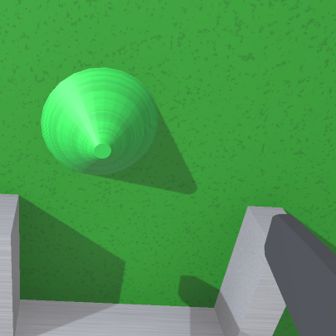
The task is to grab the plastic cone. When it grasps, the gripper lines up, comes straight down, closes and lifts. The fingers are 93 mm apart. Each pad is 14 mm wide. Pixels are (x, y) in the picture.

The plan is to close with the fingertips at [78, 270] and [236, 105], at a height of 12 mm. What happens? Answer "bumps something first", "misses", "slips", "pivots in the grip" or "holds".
misses
